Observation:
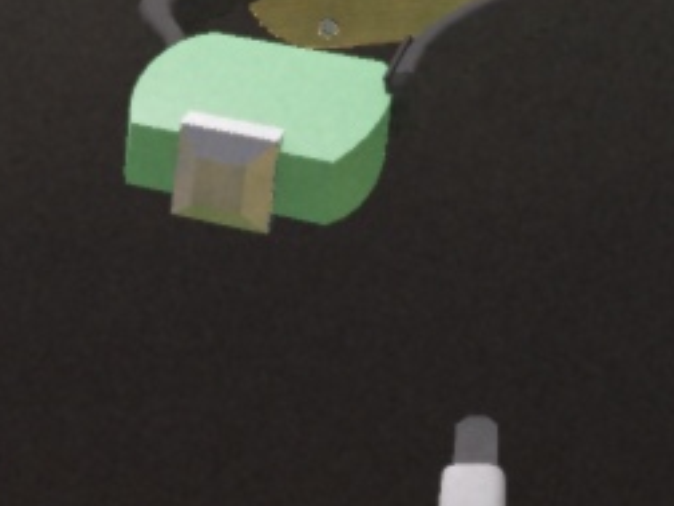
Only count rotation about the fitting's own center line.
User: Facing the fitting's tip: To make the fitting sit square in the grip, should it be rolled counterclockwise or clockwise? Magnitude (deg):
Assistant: Counterclockwise, 15.9°

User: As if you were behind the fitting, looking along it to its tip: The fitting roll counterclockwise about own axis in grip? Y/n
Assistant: Yes

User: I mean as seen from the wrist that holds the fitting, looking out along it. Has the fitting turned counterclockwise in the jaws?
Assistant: Yes
